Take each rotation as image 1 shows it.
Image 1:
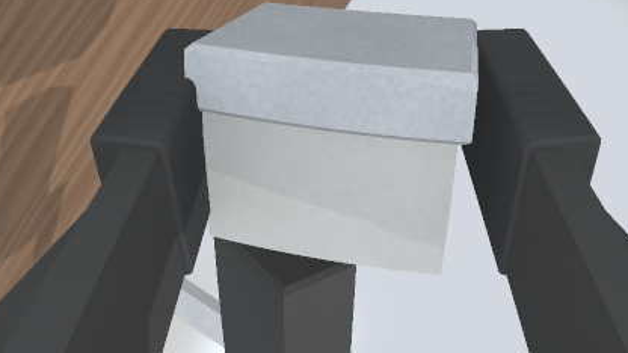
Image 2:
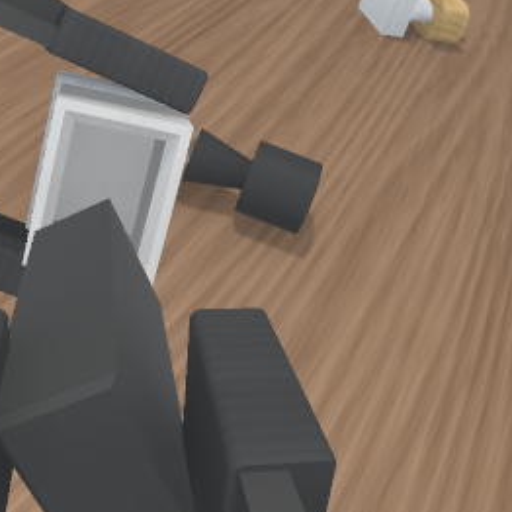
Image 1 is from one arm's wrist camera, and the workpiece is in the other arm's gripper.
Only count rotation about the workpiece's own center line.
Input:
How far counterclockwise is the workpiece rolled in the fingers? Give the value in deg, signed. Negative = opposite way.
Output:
-25.3
